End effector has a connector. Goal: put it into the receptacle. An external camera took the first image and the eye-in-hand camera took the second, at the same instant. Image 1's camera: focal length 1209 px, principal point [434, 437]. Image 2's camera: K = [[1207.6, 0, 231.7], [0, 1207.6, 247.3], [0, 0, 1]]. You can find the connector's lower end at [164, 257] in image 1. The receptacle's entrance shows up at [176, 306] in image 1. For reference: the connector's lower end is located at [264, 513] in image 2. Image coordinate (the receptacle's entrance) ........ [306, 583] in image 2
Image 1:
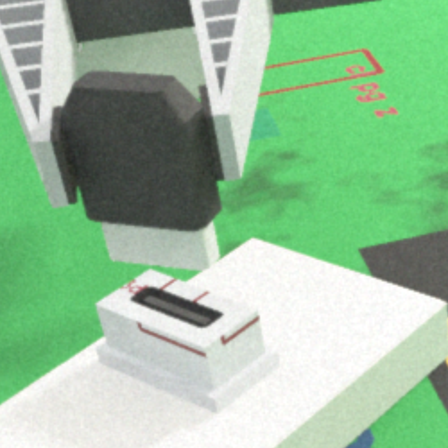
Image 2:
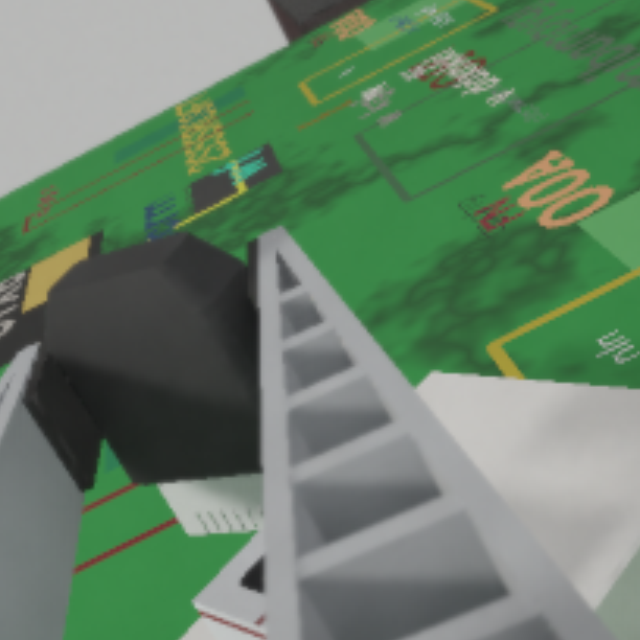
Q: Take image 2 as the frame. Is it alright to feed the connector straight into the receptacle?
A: No. Roll the connector 18.4° clockwise, as seen from its top. Then push it straight in.
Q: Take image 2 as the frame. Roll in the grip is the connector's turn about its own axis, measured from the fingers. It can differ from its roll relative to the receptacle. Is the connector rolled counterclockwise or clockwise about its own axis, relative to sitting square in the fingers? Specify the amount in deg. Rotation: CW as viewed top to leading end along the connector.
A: 29.5° clockwise
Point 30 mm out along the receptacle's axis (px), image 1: [147, 184]
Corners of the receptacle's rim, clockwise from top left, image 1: [126, 299], [149, 284], [227, 313], [203, 330]
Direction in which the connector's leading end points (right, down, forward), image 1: [0.06, 0.77, 0.63]
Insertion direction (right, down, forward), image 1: [0.06, 0.77, 0.63]
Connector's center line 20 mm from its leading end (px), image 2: [193, 392]
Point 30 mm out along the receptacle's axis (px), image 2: [203, 408]
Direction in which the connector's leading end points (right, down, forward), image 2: [0.46, 0.83, 0.32]
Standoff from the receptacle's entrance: 12.5 mm
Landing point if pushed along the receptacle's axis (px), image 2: [306, 583]
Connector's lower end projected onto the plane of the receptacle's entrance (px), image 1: [176, 306]
